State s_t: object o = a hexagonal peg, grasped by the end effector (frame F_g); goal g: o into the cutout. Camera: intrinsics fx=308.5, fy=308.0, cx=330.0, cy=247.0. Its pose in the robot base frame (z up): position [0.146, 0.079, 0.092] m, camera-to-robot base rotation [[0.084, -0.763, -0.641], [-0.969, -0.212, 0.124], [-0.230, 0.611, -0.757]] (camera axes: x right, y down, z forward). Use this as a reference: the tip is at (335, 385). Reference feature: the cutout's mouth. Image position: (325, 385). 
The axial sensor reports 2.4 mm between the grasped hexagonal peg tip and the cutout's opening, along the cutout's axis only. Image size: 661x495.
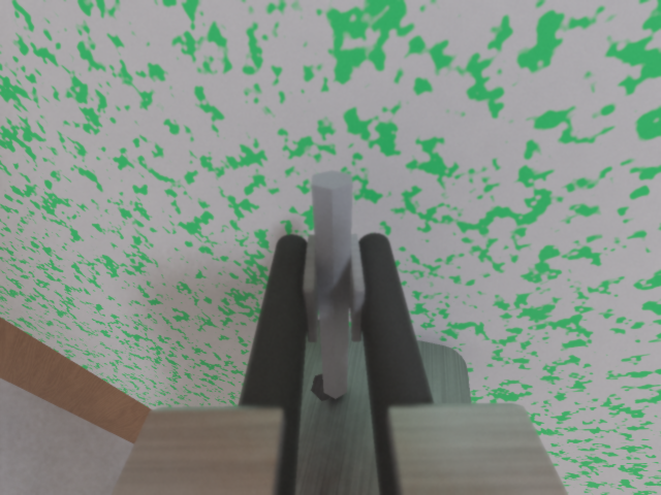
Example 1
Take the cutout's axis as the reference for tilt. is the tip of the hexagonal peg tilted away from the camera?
no

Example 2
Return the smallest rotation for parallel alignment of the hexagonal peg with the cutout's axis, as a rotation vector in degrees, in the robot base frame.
[0, -2, -3]

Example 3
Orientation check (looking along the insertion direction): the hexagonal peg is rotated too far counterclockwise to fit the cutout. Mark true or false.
True

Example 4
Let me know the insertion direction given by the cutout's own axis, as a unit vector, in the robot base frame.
[-1.00, -0.07, 0.00]

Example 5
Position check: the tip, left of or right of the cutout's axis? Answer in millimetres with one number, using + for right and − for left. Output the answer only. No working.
3.8

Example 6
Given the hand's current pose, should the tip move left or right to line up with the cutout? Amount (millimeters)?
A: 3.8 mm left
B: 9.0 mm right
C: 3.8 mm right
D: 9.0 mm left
A

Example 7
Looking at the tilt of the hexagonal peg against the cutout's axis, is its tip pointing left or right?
right

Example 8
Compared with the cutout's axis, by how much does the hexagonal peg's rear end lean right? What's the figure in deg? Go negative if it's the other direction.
-2
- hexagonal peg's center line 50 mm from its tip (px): (333, 293)
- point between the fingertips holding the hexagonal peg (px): (333, 259)
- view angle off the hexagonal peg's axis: 30°
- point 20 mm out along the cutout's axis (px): (326, 358)
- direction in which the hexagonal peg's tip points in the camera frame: [0.02, 0.81, 0.59]
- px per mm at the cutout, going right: 2.5
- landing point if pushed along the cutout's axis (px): (335, 388)
